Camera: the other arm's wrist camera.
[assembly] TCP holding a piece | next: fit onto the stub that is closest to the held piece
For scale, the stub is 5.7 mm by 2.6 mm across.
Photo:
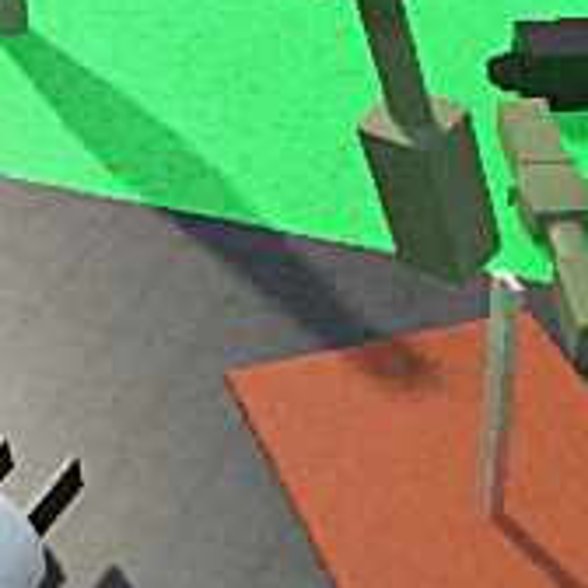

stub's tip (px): (508, 277)
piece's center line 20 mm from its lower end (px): (419, 142)
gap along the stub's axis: 2 mm
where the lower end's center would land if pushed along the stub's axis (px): (450, 267)
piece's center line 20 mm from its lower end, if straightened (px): (456, 127)
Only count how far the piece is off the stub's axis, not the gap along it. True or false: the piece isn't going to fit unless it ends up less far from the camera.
True
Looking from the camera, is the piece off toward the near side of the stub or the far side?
Far side
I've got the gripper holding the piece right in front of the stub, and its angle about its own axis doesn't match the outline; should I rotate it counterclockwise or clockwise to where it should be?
Rotate it 28° clockwise.
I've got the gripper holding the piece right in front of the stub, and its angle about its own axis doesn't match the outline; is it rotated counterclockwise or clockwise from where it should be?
It's rotated 28° counterclockwise from where it should be.
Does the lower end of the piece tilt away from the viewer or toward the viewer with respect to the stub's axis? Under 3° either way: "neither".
away
